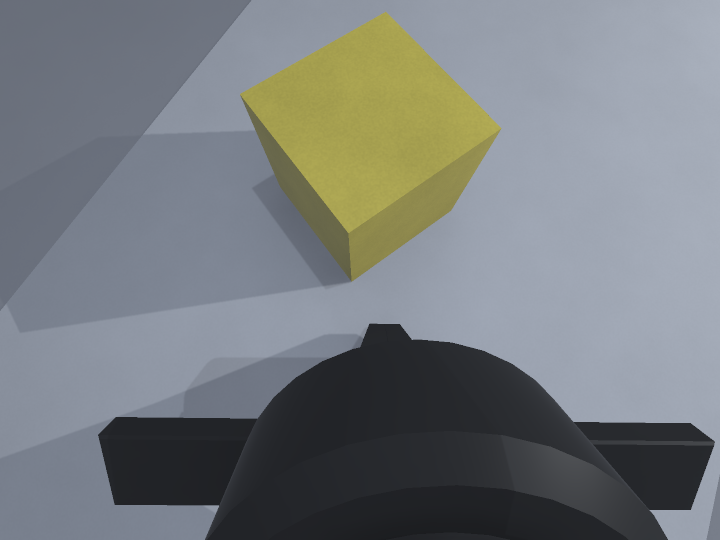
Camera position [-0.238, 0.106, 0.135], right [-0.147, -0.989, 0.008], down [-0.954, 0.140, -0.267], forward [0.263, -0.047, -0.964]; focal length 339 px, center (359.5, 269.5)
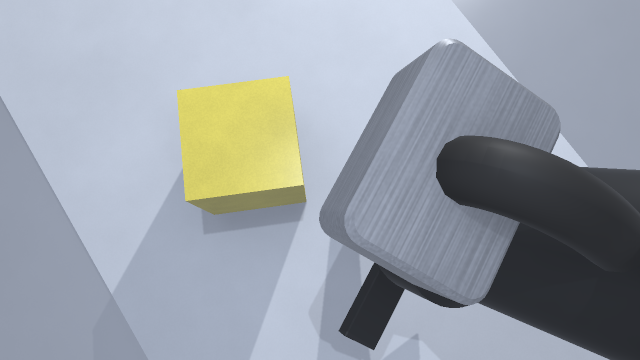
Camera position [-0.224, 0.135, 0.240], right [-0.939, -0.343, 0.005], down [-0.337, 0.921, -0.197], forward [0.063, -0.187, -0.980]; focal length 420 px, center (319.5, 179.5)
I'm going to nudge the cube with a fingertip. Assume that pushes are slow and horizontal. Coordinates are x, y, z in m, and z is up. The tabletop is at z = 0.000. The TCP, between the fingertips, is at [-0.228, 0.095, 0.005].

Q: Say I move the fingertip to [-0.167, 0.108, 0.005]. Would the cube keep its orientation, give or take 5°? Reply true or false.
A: false
